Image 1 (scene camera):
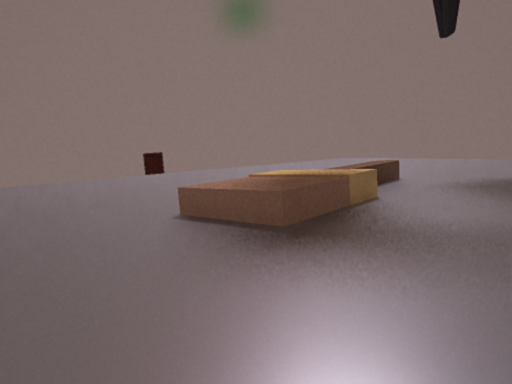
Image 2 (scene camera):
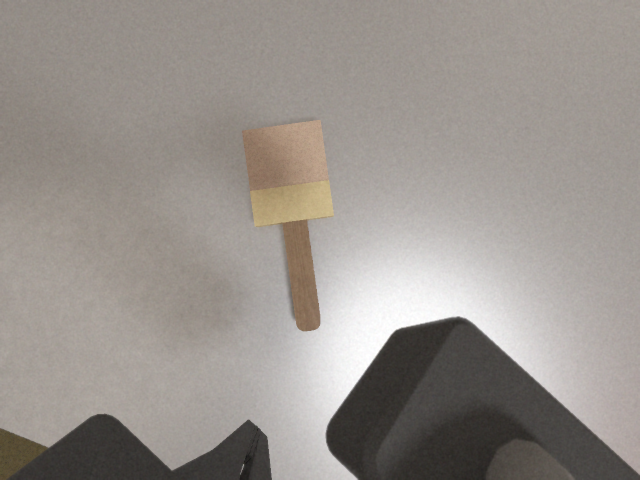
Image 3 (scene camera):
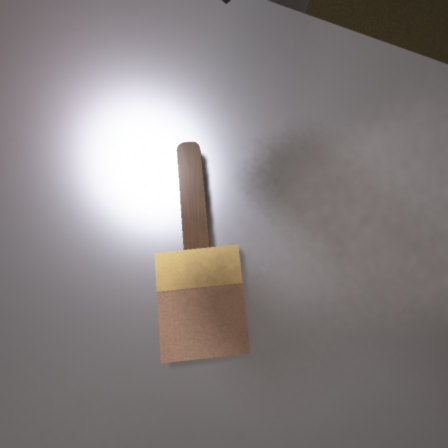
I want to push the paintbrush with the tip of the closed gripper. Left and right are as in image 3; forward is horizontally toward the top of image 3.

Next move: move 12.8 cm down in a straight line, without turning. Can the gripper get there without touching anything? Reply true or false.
false
